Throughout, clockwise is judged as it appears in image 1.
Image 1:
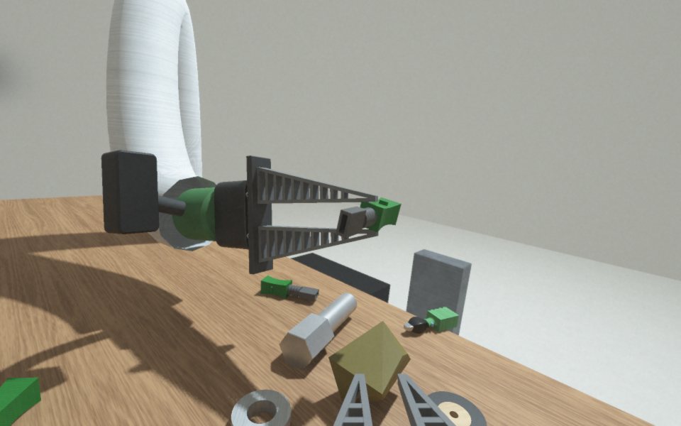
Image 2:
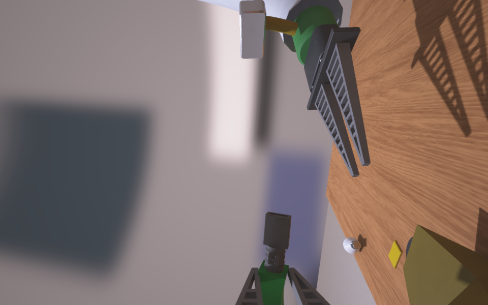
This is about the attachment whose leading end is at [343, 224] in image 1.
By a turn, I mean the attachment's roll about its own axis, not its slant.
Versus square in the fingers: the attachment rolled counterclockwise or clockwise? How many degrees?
Clockwise, 18°

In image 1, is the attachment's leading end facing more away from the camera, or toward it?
Toward
